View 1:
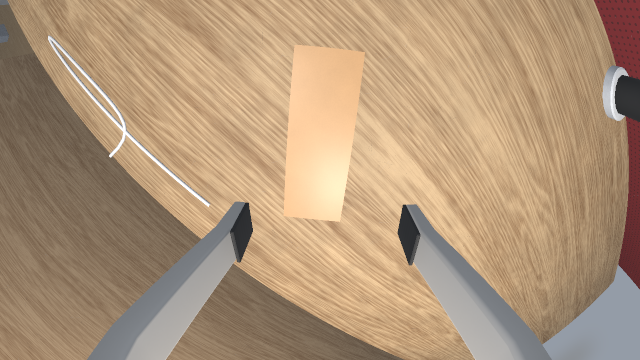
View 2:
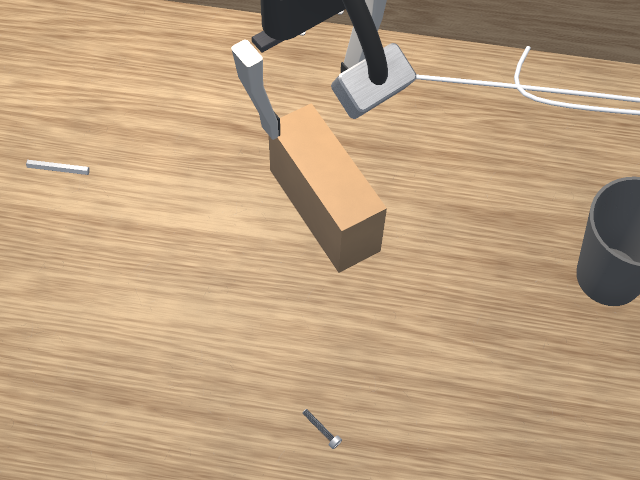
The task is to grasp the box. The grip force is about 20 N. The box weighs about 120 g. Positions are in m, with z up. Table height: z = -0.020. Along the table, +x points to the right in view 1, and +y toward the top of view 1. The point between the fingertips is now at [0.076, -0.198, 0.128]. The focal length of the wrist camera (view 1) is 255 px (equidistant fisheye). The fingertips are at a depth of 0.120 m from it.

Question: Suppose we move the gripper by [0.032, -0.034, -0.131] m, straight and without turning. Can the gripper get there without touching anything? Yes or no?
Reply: No

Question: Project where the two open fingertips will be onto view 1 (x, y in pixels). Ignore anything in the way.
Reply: [321, 173] and [393, 174]

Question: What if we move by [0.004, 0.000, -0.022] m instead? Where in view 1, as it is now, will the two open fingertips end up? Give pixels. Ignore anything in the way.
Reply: [267, 195] and [397, 197]

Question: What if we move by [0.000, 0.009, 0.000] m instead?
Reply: [248, 200] and [402, 202]

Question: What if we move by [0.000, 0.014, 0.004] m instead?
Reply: [244, 195] and [406, 198]

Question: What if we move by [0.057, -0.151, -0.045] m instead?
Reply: [345, 317] and [415, 313]
